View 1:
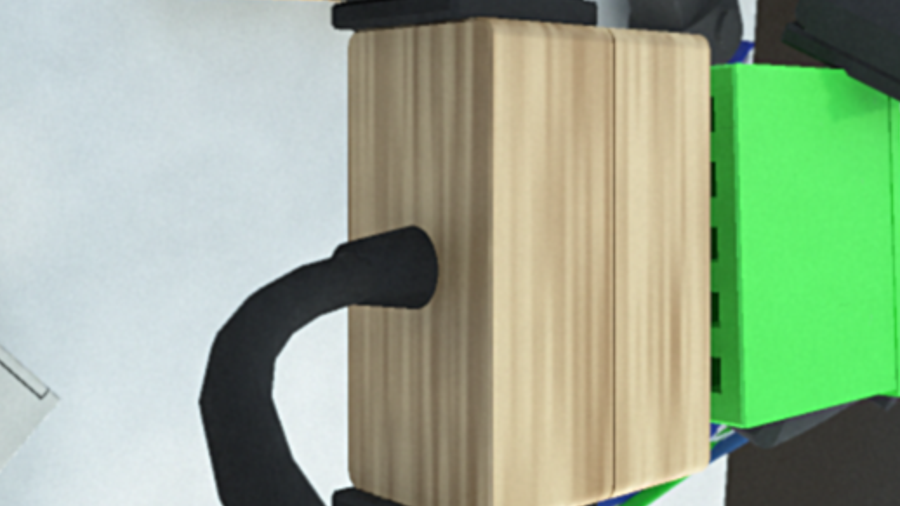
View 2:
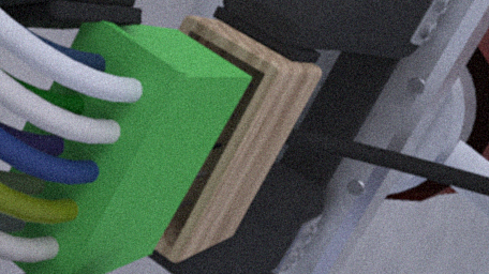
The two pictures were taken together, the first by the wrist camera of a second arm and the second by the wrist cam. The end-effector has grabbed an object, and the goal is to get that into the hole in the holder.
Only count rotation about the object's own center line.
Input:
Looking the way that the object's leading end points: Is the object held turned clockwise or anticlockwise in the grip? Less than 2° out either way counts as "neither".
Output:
clockwise
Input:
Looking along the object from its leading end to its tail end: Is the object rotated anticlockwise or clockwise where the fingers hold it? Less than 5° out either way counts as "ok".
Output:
anticlockwise
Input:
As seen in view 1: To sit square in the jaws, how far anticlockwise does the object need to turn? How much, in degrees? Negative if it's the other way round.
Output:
-31
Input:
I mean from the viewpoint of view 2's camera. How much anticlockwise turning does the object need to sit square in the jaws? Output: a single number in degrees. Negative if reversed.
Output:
+31
